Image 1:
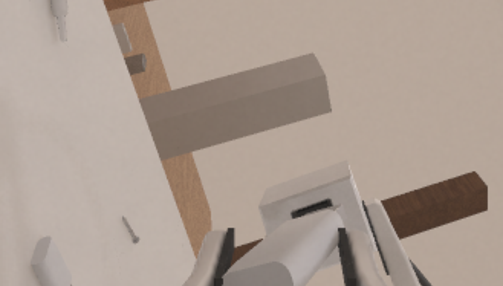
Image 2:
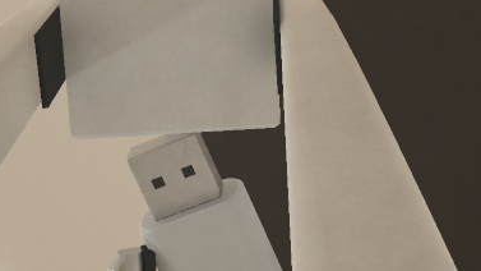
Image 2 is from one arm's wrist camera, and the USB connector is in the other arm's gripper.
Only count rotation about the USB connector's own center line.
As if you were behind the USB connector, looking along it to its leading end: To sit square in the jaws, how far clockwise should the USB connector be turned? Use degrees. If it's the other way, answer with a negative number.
20
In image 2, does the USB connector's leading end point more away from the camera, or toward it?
toward
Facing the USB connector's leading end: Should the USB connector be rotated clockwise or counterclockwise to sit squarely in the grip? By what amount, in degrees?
20° counterclockwise
